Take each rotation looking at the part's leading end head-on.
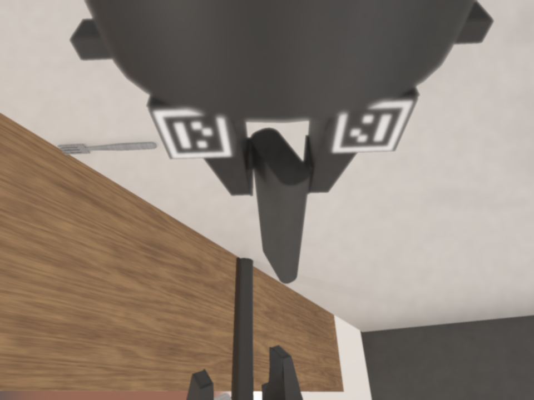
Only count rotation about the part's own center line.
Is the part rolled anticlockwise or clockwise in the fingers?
clockwise
